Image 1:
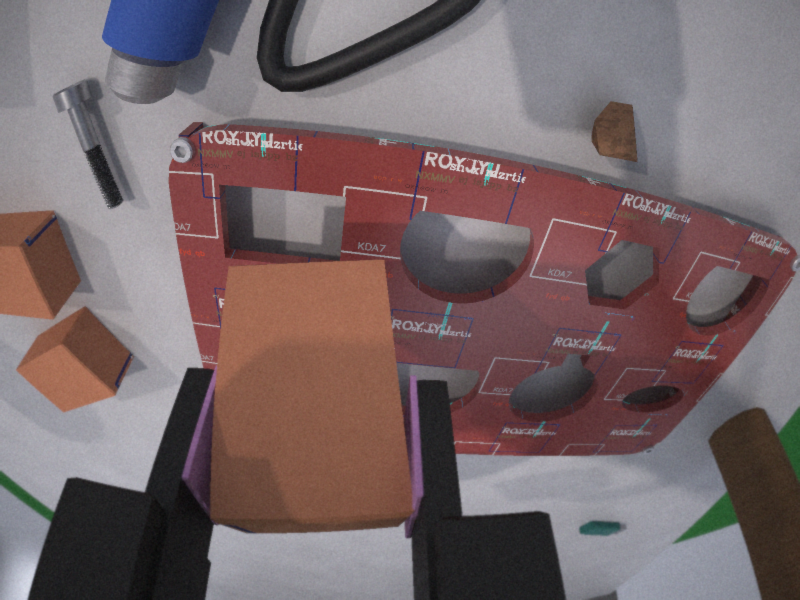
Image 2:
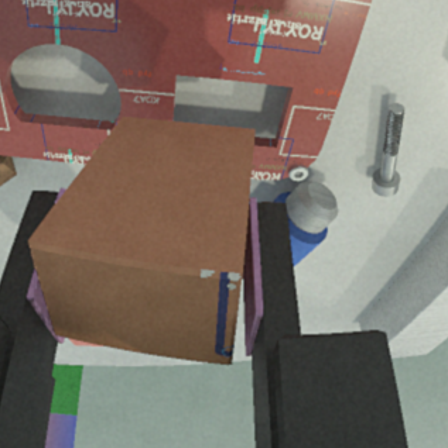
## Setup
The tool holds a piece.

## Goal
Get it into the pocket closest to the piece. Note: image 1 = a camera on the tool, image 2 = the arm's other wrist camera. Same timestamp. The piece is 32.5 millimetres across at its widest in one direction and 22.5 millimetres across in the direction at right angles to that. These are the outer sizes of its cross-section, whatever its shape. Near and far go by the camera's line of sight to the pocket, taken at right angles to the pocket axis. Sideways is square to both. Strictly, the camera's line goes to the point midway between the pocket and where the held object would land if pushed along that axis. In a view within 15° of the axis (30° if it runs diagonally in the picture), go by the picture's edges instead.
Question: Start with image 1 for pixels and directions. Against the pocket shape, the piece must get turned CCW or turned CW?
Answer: CW
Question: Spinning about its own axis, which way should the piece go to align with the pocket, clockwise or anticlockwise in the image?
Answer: It should go clockwise.
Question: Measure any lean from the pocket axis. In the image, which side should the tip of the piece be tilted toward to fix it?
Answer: Right
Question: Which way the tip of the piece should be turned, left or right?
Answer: It should be turned to the right.
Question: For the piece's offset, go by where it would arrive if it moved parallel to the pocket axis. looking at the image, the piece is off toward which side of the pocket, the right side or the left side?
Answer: the right side
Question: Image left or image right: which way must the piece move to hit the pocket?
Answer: Image left
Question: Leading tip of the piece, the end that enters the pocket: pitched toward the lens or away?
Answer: Toward the lens
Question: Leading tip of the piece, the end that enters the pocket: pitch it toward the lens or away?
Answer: Away
